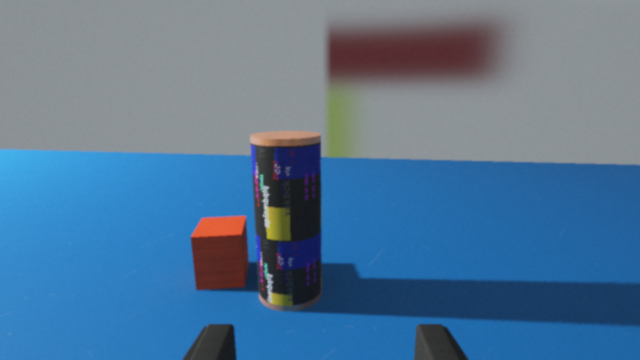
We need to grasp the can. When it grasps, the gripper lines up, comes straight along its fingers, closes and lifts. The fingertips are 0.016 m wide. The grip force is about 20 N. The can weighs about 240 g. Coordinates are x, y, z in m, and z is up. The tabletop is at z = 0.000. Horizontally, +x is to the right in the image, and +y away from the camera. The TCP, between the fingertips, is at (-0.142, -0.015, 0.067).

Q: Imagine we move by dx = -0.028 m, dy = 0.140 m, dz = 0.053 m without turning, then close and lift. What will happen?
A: It's held firmly, and lifts cleanly.

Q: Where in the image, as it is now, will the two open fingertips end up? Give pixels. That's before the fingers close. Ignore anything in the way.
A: (237, 154) and (331, 154)

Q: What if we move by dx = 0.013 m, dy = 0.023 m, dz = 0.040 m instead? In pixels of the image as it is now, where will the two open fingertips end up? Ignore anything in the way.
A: (272, 226) and (436, 226)
